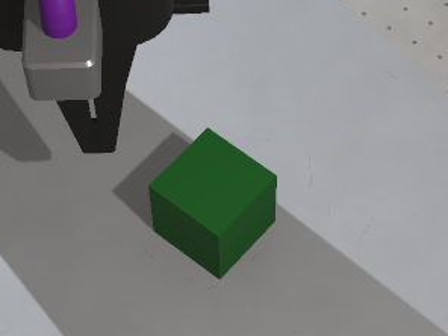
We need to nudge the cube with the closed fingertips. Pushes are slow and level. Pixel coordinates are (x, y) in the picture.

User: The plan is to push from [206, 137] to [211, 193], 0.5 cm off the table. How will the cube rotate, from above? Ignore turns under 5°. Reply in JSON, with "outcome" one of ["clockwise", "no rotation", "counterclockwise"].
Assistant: {"outcome": "no rotation"}
